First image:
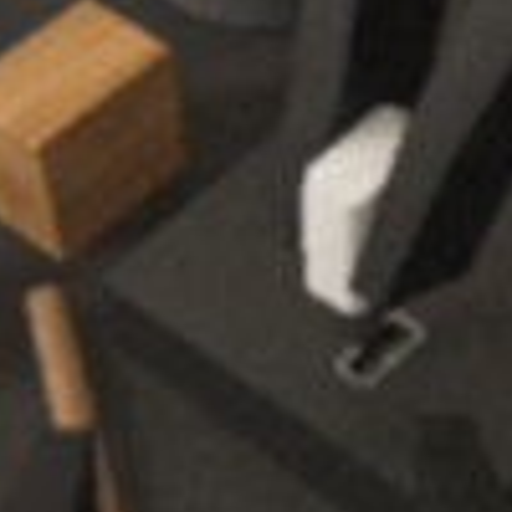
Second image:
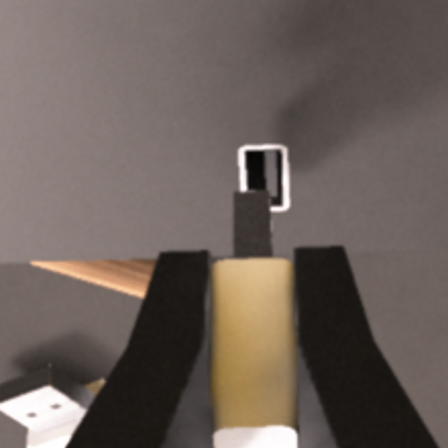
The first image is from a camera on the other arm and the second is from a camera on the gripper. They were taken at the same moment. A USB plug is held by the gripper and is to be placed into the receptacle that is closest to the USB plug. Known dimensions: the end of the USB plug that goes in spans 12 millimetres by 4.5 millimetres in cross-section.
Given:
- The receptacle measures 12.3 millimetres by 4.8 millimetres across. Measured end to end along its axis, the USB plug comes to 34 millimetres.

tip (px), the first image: (372, 317)
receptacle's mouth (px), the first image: (379, 349)
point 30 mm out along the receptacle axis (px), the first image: (379, 212)
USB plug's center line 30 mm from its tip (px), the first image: (371, 174)
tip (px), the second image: (253, 218)
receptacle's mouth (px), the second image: (264, 178)
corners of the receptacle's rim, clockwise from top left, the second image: (243, 149), (282, 147), (284, 207), (247, 208)
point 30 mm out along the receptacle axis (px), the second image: (268, 385)
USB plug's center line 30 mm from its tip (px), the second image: (256, 434)
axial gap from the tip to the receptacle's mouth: 6 mm
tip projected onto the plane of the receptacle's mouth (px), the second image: (252, 178)
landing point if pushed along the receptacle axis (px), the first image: (372, 343)

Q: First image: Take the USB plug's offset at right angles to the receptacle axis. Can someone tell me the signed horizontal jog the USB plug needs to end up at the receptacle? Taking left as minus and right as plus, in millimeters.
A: +1 mm

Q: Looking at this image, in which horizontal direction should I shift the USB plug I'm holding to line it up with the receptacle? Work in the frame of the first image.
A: To the right.

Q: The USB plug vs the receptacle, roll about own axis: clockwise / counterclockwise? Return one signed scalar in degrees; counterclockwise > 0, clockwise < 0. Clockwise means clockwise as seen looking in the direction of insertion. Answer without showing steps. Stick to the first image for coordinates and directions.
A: 0

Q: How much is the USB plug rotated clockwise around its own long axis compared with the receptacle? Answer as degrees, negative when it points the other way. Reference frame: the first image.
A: 0

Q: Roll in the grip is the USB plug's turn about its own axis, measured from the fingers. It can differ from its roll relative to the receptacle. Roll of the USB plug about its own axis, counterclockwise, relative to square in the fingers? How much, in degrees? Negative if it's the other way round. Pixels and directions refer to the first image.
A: 0

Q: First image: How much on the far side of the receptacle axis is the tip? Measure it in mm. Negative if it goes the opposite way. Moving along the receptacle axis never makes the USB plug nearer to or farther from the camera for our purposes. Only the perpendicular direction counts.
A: 1

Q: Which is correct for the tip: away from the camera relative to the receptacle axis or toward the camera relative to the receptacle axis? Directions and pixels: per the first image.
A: away

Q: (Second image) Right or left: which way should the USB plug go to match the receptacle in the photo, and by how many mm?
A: Right, 1 mm
